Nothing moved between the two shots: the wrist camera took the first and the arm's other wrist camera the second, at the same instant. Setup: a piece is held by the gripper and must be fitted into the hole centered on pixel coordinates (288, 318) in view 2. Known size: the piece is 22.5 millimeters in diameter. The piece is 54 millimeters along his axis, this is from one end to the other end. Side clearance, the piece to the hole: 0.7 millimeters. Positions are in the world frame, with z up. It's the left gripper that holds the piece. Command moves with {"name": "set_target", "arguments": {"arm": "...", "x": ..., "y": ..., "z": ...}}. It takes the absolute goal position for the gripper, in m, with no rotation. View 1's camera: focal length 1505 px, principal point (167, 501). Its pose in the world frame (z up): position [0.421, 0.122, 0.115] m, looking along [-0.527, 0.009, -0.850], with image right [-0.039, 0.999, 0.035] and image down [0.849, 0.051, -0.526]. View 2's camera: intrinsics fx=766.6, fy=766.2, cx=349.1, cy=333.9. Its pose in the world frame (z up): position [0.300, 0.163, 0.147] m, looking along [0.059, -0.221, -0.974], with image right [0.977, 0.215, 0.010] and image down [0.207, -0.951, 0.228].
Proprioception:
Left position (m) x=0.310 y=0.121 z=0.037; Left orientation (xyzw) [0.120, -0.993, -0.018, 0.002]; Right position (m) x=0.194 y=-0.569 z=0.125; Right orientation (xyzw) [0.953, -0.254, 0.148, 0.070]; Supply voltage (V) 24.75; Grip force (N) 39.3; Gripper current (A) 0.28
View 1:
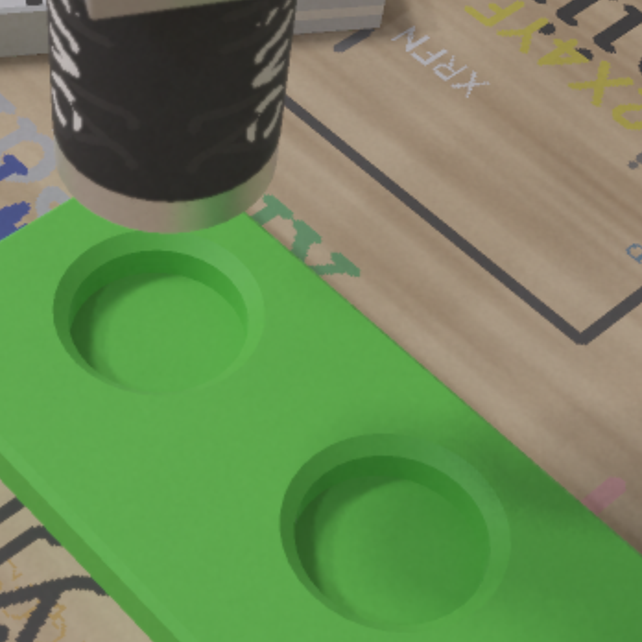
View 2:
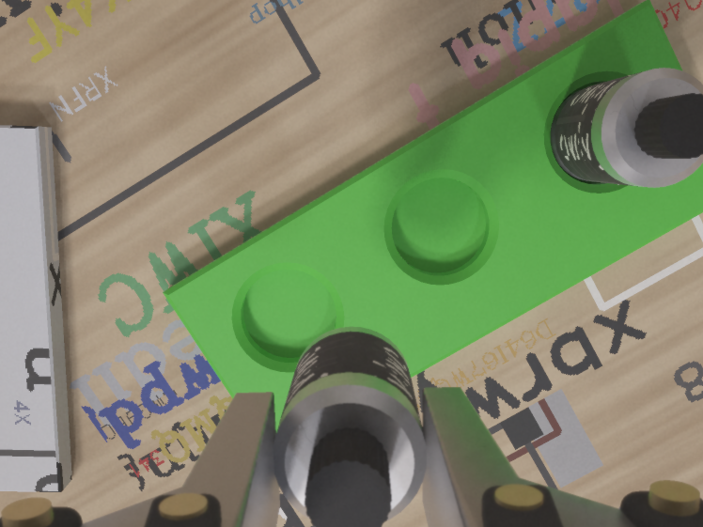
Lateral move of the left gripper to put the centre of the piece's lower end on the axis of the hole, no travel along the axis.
{"name": "set_target", "arguments": {"arm": "left", "x": 0.294, "y": 0.121, "z": 0.037}}
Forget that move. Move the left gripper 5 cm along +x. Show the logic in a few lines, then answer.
Now at x=0.310 y=0.121 z=0.037
Move by x=0.050 y=0.000 z=0.000
x: 0.310 + 0.050 = 0.360
y: 0.121 + 0.000 = 0.121
z: 0.037 + 0.000 = 0.037
Final answer: {"name": "set_target", "arguments": {"arm": "left", "x": 0.360, "y": 0.121, "z": 0.037}}
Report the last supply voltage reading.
24.75 V
